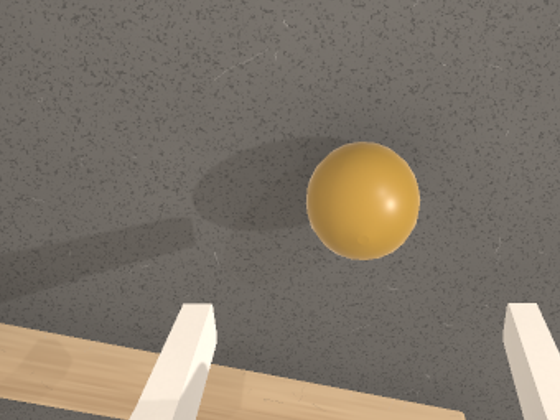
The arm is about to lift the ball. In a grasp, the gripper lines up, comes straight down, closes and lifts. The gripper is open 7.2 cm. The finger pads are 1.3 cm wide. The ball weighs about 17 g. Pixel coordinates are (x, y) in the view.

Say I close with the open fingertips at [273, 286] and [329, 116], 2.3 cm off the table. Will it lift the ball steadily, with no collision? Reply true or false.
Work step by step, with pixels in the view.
Way in: clear.
The fingers overlap it by 0.9 cm from their tips.
They meet a corner or a slope.
That's too steep for friction to hold.
Answer: false
